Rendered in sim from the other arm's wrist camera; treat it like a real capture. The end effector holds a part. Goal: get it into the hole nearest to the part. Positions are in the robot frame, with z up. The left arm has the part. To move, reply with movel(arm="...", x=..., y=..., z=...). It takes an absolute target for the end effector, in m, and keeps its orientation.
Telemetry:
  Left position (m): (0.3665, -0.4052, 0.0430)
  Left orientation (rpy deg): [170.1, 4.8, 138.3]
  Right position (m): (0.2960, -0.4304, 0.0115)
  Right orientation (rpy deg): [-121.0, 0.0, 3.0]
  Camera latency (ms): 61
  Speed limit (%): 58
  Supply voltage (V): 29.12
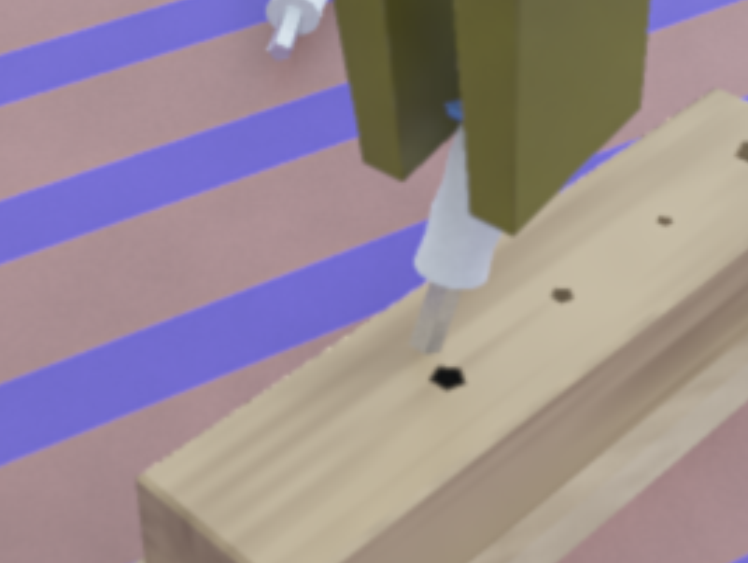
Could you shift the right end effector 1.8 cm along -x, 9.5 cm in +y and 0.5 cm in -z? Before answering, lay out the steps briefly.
Now at (0.2960, -0.4304, 0.0115)
Move by (-0.0180, 0.0950, -0.0050)
x: 0.2960 - 0.0180 = 0.2780
y: -0.4304 + 0.0950 = -0.3354
z: 0.0115 - 0.0050 = 0.0065
Answer: movel(arm="right", x=0.2780, y=-0.3354, z=0.0065)
